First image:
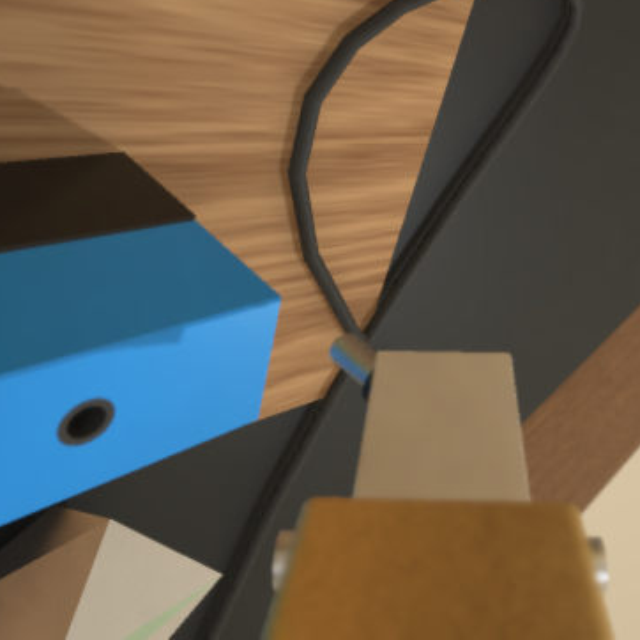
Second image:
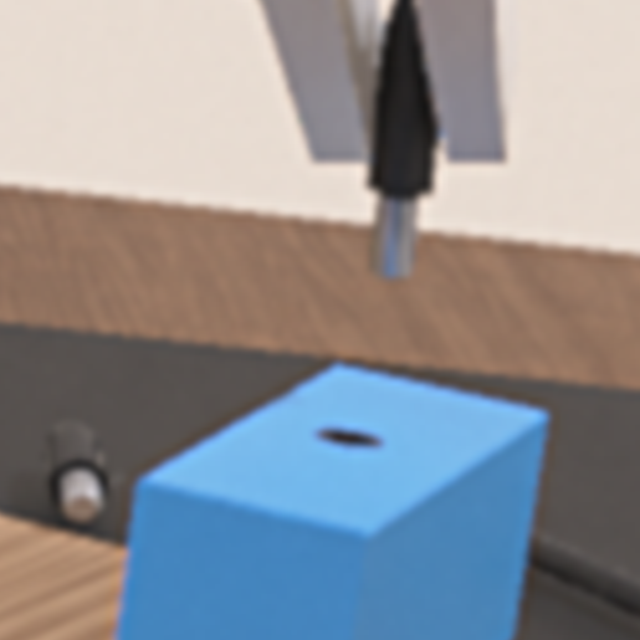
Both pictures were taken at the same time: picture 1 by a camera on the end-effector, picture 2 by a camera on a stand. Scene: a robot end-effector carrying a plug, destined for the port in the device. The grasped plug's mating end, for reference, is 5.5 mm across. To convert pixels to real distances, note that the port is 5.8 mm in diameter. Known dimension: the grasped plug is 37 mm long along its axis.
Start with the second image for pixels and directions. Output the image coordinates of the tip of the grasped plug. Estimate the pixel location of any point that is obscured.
(389,277)

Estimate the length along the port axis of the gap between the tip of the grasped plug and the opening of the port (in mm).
11.1 mm

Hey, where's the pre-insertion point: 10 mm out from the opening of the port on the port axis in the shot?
(361,356)

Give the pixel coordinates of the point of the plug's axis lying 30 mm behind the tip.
(416,37)

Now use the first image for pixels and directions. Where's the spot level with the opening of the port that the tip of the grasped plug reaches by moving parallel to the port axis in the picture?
(300,310)

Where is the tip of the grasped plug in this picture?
(339,344)

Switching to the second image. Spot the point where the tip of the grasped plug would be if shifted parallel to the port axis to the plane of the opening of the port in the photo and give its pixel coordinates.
(375,364)

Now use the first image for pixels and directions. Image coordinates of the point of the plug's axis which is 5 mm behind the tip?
(358,360)

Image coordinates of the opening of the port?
(86,422)

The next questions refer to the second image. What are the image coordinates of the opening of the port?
(349,438)

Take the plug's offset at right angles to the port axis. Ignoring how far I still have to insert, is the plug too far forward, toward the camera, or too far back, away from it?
It's too far back.

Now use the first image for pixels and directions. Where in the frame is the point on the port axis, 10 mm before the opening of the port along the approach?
(118,466)
